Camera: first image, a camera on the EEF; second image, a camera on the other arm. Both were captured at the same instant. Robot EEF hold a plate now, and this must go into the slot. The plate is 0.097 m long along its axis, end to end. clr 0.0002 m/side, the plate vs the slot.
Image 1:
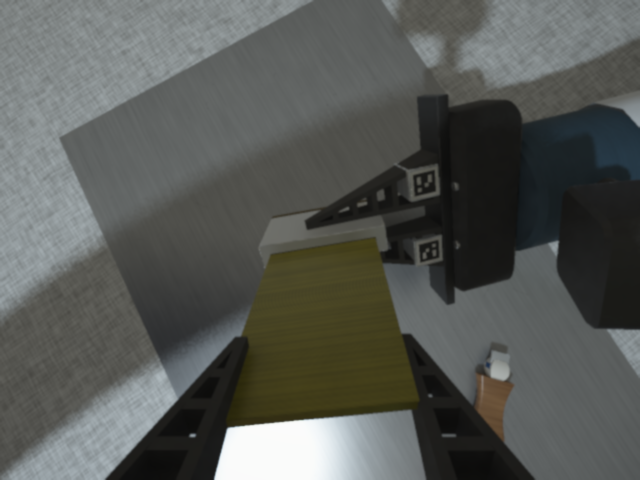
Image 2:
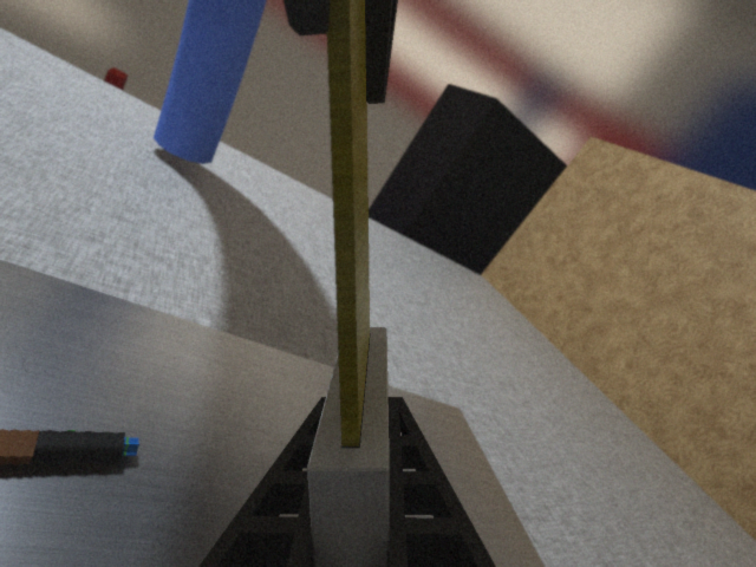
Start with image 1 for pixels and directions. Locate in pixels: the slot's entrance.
(322, 248)

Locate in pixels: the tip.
(322, 248)

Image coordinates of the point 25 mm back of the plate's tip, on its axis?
(320, 273)

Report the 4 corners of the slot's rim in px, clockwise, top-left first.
(270, 254), (375, 236), (376, 242), (272, 259)

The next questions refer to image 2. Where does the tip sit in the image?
(359, 374)

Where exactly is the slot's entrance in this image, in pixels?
(359, 374)

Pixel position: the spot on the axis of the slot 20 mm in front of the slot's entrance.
(358, 301)

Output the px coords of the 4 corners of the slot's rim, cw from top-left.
(359, 332), (370, 332), (360, 448), (340, 448)

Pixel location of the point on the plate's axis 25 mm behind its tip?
(357, 280)

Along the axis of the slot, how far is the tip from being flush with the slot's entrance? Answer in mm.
0.2 mm

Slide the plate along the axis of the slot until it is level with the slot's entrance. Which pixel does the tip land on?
(359, 374)

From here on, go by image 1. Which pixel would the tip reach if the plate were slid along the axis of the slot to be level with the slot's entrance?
(322, 248)

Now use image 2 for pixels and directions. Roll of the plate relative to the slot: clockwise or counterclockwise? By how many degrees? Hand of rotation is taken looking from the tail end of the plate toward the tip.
0 degrees

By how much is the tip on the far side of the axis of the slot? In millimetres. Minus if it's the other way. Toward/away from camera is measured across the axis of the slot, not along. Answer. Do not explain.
0.1

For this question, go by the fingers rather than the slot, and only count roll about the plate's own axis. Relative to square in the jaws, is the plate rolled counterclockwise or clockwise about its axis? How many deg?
Counterclockwise, 8 degrees

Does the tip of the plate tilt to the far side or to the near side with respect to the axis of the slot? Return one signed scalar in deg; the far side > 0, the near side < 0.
0
